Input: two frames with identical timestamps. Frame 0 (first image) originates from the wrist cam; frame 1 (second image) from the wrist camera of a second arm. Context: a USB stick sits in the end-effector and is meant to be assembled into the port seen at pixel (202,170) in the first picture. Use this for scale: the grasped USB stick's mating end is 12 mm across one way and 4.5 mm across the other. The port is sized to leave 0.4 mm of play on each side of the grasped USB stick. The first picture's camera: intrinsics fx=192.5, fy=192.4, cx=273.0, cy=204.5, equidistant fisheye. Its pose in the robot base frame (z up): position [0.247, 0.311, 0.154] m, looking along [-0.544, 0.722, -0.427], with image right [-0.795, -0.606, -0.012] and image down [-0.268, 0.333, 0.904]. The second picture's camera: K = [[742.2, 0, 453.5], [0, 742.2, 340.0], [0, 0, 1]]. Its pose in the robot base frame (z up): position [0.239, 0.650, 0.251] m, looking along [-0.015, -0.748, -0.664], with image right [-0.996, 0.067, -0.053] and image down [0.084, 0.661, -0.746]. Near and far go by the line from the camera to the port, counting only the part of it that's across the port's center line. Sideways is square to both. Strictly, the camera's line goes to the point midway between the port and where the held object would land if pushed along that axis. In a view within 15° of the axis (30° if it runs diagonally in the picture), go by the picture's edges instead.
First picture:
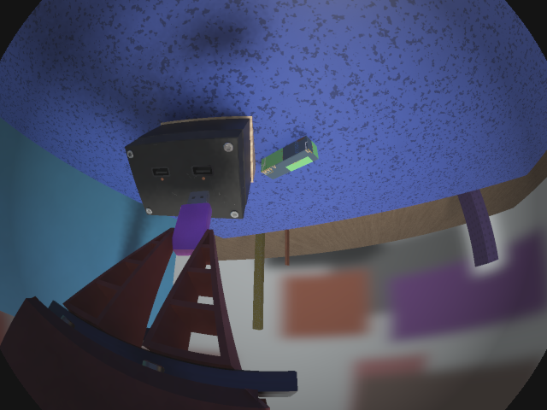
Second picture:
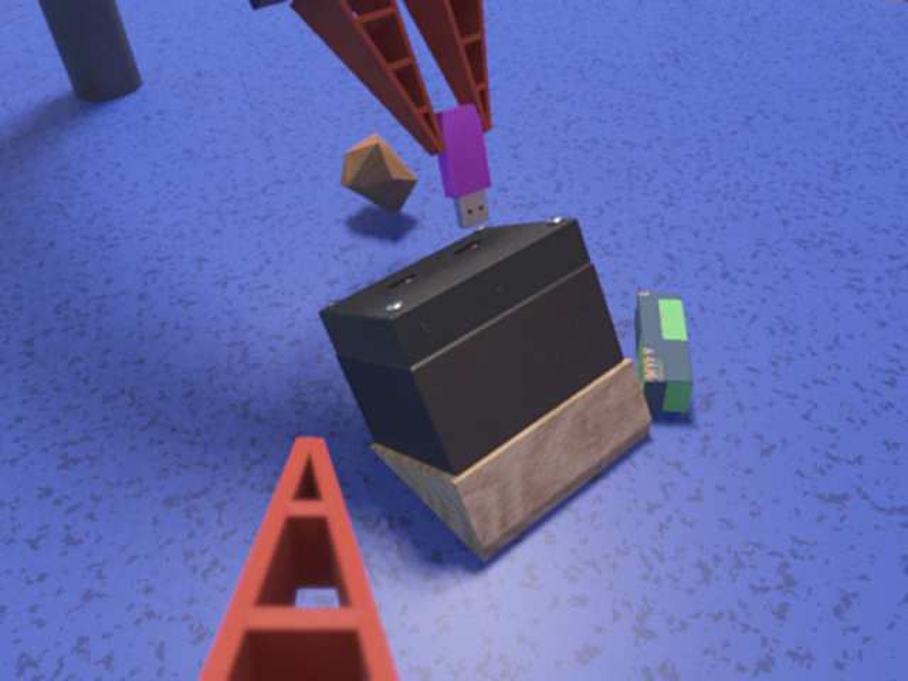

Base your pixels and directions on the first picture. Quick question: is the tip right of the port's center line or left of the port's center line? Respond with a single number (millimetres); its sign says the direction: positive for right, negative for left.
+6.5

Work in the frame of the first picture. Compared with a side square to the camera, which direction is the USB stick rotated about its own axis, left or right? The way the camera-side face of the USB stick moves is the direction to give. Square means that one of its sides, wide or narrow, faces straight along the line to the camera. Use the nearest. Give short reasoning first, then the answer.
Across its tip, its midline runs from [191, 194] to [209, 193]
Square to the camera, that would run from [191, 191] to [209, 196]
So it's rolled about 25° left
Answer: left

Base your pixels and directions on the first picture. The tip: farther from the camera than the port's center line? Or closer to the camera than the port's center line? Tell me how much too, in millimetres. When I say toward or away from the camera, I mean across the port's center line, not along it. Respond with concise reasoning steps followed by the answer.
The first picture: tip at [200, 193], port at [202, 170]
The second picture: tip at [474, 224], port at [466, 247]
Let g be the gap along the axis, d the offset away from the first picture's camera, and s the offset to the right in the first picture
s ≈ 6.5 mm
In the first picture it looks 12.5 mm out along the axis: 0.53 g + 0.84 d - 0.04 s = 12.5
In the second picture it looks 6.9 mm out along the axis: 0.98 g - 0.19 d - 0.02 s = 6.9
Solving: g = 9.0 mm, d = 9.5 mm
Answer: 9.5 mm farther

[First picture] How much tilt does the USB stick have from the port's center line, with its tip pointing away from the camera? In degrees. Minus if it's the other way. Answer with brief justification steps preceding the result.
Tip at [200, 193]
30 mm back along its center line: [191, 232]
If it were straight, that would be at [183, 226]
The difference has a component of 2.4 px farther from the camera
At about 1.27 px/mm, that's 2.4 / 1.27 = 1.9 mm
Its rear end leans asin(1.9 / 30) = 4° that way, so its tip points closer to the camera
Answer: -4

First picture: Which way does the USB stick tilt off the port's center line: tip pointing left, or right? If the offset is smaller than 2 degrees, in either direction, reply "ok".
left

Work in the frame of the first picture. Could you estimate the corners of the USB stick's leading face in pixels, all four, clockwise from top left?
[190, 191], [208, 190], [210, 195], [192, 197]

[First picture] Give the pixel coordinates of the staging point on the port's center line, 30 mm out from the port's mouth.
[184, 197]

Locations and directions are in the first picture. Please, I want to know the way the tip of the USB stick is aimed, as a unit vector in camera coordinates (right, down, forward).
[-0.10, -0.71, 0.70]

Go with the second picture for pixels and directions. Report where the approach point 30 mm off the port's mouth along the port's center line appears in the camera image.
[439, 173]

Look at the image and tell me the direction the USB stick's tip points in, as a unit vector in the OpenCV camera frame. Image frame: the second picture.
[0.18, 0.91, 0.38]

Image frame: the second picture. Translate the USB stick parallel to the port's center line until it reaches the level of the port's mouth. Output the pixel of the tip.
[482, 246]

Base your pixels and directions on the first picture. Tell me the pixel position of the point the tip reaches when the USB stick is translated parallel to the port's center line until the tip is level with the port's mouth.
[204, 186]
